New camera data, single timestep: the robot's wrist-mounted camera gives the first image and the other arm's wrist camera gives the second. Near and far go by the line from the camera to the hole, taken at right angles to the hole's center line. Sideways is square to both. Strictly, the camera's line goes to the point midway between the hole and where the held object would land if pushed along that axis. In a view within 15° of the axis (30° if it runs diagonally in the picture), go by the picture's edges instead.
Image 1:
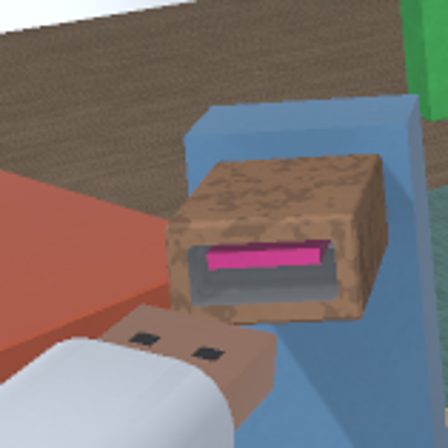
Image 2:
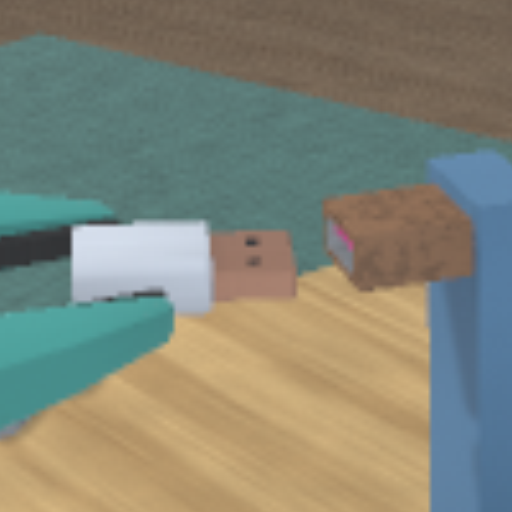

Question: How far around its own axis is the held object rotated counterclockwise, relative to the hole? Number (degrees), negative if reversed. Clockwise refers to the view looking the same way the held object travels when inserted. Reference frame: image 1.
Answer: -10
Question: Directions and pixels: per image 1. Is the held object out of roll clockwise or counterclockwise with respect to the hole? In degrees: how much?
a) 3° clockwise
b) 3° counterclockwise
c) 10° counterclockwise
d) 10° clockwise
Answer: d
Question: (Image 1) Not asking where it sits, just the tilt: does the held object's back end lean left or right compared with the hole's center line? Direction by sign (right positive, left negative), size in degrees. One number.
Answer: -10
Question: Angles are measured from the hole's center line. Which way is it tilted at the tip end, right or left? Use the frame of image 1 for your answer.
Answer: right
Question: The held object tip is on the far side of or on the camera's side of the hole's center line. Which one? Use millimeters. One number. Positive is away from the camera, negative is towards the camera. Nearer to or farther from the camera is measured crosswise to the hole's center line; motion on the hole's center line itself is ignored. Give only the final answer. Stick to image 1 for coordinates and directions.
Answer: 5
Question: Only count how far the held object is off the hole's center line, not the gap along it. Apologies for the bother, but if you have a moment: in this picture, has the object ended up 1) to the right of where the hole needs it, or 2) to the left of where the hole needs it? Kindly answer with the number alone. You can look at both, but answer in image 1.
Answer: 2
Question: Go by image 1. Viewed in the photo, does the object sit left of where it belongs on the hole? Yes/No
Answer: Yes
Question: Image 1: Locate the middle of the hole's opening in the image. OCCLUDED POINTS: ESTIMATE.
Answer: (262, 273)
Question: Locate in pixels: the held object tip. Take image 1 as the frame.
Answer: (206, 345)
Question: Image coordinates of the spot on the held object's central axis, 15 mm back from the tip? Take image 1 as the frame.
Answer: (112, 433)
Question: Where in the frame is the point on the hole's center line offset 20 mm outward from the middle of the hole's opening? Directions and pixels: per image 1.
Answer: (200, 384)
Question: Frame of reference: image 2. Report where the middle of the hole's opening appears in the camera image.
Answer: (340, 245)
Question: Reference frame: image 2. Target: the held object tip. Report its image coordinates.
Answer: (292, 263)
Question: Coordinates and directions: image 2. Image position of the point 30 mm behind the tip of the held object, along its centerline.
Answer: (83, 271)
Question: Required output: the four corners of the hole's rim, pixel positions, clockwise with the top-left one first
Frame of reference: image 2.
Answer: (326, 213), (353, 243), (354, 277), (327, 246)
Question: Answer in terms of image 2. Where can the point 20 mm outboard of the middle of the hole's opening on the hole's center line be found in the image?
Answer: (204, 264)
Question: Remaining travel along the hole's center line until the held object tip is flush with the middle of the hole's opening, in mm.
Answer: 6 mm
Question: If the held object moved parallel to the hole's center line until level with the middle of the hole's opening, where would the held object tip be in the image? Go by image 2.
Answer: (333, 257)
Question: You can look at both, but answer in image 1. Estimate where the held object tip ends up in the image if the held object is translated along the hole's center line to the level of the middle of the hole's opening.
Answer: (225, 313)
